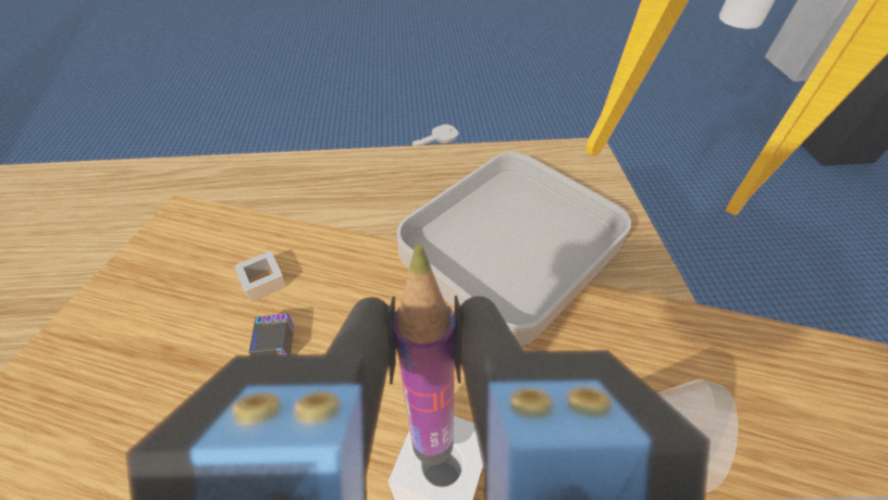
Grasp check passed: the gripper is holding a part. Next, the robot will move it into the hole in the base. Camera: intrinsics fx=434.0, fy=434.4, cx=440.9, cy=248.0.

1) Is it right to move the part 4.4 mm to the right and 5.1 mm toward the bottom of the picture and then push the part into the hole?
Not yet. Tilt the part's tail end 4.6° toward the bottom of the picture, pivoting on its bottom. Then make that move, and guide it straight in.
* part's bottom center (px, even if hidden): (433, 444)
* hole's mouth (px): (442, 463)
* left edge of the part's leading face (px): (414, 444)
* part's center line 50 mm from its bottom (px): (429, 392)
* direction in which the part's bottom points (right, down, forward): [0.01, 0.71, 0.71]
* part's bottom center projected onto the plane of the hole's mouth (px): (433, 451)
